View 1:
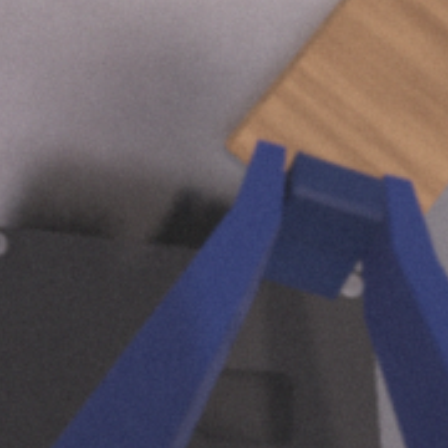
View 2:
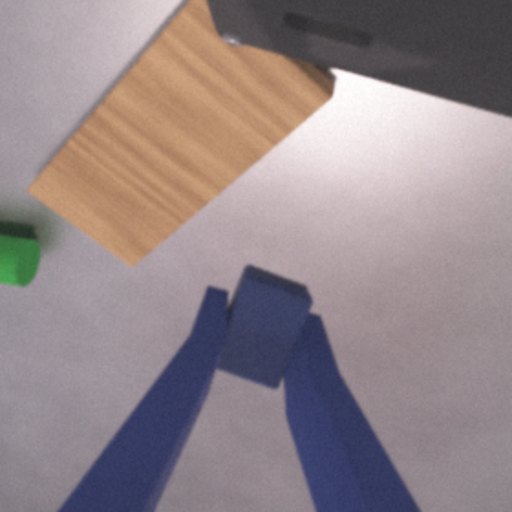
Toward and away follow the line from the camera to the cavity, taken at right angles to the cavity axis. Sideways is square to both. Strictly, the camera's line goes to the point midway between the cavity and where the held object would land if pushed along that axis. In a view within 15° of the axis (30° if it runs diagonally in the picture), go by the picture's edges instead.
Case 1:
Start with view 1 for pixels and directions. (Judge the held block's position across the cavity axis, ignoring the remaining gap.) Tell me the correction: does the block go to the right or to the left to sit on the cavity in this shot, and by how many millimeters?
To the right, 4.4 millimeters
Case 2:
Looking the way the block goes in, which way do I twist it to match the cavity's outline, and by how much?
Counterclockwise, 8°
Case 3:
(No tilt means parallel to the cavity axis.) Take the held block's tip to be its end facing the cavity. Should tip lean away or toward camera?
away
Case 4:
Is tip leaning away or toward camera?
toward
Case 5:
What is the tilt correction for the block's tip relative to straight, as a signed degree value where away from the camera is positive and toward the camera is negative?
+11°
